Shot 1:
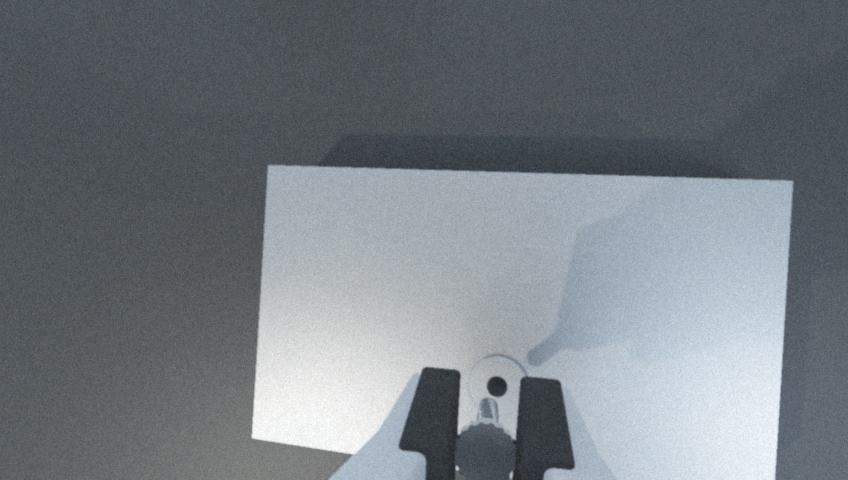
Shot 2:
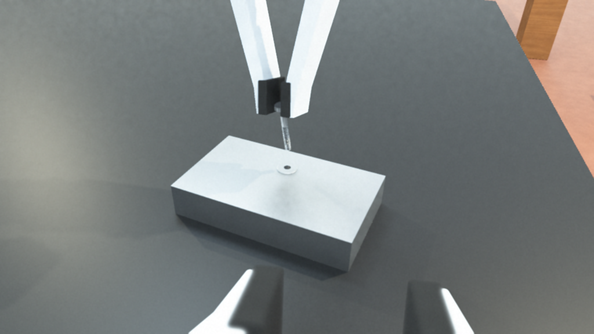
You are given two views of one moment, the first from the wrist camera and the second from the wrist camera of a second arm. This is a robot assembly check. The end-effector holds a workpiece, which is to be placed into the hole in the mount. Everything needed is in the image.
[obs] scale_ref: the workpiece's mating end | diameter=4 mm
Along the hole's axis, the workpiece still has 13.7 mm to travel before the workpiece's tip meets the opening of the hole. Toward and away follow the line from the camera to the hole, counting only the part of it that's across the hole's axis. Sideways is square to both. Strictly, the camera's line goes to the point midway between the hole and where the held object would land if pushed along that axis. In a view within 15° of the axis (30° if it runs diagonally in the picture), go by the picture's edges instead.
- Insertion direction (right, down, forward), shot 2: [-0.02, 0.82, 0.57]
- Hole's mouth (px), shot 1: [497, 386]
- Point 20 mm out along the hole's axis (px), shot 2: [287, 141]
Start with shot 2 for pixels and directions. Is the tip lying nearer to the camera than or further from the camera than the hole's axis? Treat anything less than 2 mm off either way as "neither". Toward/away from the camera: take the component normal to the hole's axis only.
neither
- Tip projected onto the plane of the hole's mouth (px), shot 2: [287, 166]
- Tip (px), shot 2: [288, 149]
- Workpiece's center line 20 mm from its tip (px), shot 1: [486, 433]
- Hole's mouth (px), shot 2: [287, 167]
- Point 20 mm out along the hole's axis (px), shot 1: [484, 411]
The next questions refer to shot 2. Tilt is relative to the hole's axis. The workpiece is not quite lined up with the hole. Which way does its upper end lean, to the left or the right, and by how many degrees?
To the left, 7°
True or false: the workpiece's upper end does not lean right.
true
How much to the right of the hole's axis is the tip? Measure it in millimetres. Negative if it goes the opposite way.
0.4
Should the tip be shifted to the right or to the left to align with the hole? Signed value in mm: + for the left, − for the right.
0.4
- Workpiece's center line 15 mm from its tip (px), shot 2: [285, 128]
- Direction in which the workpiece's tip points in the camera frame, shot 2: [0.11, 0.82, 0.56]
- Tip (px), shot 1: [488, 406]
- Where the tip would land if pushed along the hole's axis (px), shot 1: [496, 390]
